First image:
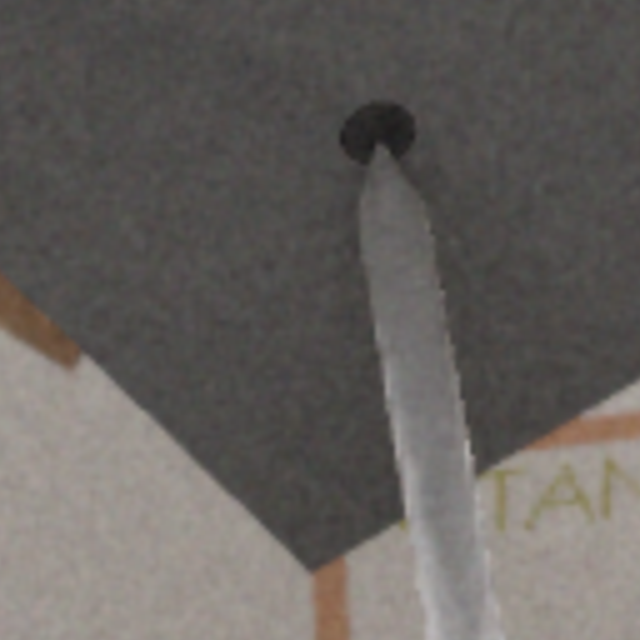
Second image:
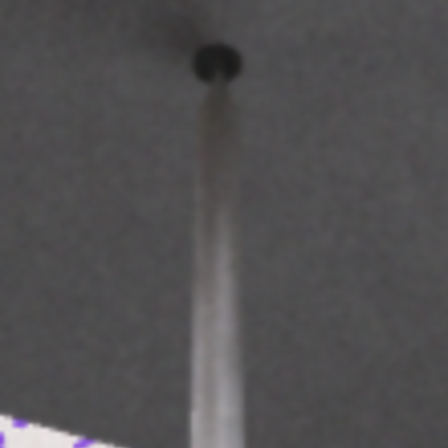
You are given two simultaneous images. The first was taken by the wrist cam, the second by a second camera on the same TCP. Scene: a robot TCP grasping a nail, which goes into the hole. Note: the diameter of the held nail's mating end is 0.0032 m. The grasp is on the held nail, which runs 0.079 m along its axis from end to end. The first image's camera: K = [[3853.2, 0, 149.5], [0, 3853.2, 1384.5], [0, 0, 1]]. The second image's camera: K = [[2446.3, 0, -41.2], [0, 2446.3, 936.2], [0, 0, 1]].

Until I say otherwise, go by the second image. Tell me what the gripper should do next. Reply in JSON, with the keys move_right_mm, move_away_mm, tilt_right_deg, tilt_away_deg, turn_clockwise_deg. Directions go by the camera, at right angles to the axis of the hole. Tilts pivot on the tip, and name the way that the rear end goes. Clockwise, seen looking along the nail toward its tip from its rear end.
{"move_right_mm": -0.1, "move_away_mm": 0.0, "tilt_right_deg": 0, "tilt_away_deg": 0, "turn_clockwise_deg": 0}
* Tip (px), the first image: x=379, y=146
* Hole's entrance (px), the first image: x=378, y=134
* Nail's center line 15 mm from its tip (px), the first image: x=417, y=364
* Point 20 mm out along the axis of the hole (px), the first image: x=430, y=428
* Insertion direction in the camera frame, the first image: [-0.08, -0.83, 0.55]
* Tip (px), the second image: x=218, y=74
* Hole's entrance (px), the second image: x=217, y=64
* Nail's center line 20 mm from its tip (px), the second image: x=218, y=272
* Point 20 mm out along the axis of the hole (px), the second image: x=216, y=261
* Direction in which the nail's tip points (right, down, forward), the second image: [0.06, -0.85, 0.52]
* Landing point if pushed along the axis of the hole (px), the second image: x=218, y=64
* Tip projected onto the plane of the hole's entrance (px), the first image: x=377, y=132

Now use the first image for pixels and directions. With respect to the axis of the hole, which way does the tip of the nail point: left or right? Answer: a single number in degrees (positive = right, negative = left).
0.0
